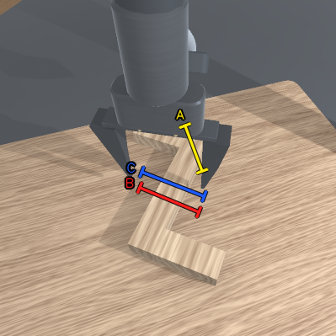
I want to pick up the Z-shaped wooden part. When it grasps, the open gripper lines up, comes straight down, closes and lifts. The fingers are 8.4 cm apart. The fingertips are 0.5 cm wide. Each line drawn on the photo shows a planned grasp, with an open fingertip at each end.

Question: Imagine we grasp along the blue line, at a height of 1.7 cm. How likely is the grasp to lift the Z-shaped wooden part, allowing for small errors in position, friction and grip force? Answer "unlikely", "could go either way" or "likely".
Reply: likely
